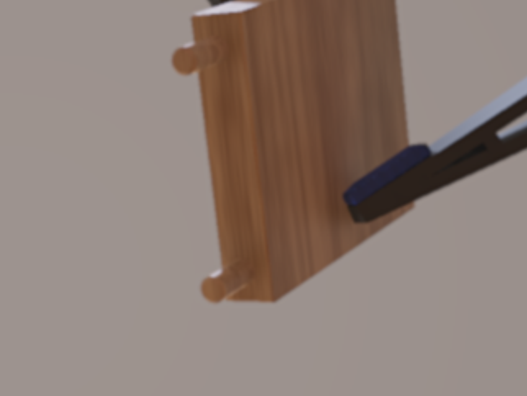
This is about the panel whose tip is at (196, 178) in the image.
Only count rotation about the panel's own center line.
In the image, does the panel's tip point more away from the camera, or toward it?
toward

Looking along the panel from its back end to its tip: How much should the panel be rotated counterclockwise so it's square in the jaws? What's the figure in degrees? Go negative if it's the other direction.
-26
